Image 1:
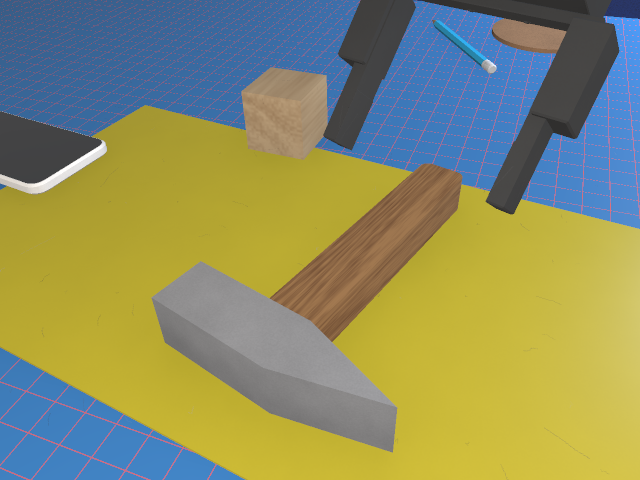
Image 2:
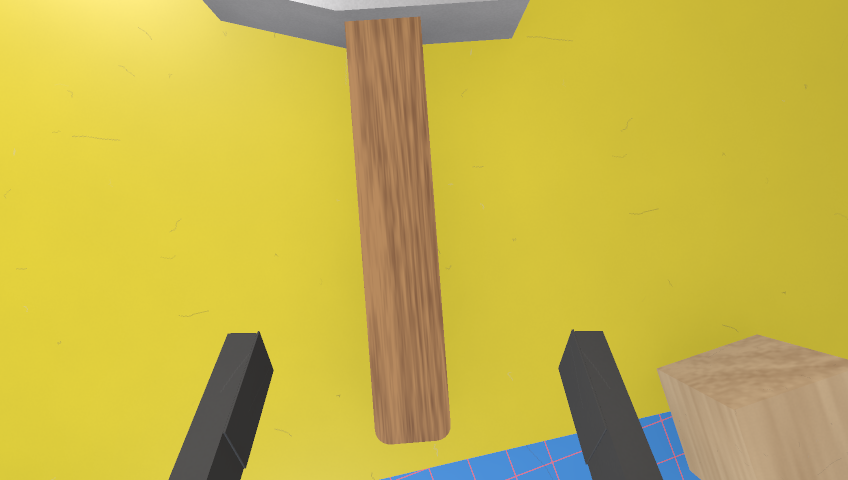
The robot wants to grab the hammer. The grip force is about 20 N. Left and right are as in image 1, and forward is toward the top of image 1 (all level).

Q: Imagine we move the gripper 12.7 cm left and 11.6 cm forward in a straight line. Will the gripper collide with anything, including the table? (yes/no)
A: yes
